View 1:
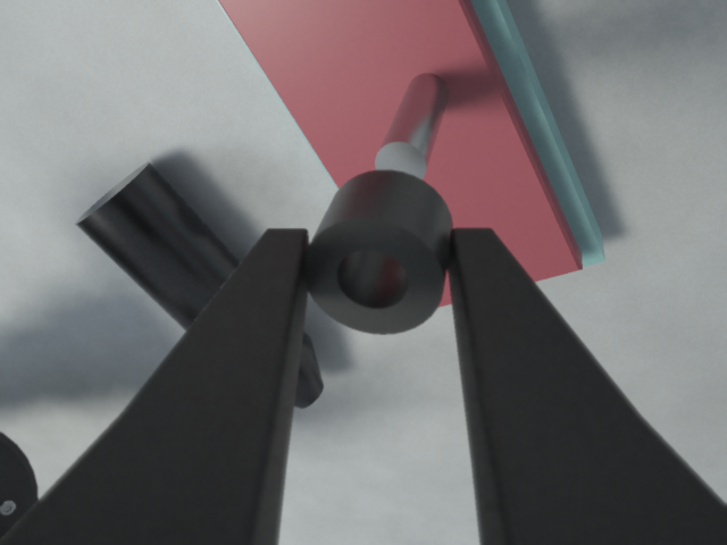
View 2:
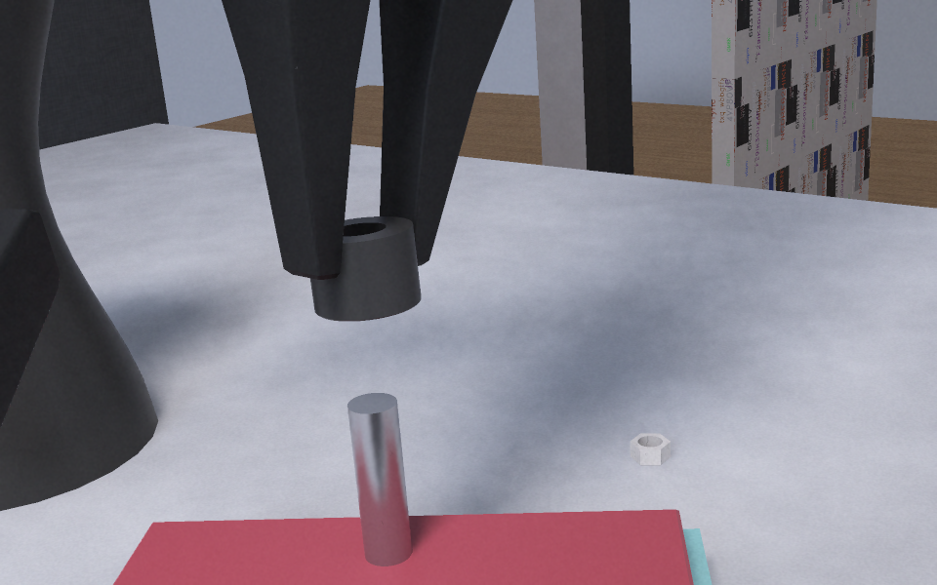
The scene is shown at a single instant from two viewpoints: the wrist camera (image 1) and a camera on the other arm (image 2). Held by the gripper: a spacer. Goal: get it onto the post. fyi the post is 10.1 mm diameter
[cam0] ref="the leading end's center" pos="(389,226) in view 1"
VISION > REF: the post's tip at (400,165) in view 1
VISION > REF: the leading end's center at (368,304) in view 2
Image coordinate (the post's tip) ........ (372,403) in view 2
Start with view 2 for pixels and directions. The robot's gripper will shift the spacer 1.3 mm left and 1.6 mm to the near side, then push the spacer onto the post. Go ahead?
Not yet. Swing the spacer's rear end 3° to the near side, pivoting on its leading end. Then make that move, and guide it straight on.
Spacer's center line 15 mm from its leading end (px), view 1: (372,279)
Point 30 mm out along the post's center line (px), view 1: (364,259)
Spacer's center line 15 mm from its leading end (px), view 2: (358,231)
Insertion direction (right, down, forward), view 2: [0.07, 0.94, 0.33]
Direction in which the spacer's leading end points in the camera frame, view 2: [0.10, 0.95, 0.28]
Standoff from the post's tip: 20.5 mm
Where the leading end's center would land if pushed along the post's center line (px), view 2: (378,399)
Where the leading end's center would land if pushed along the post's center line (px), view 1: (411,166)
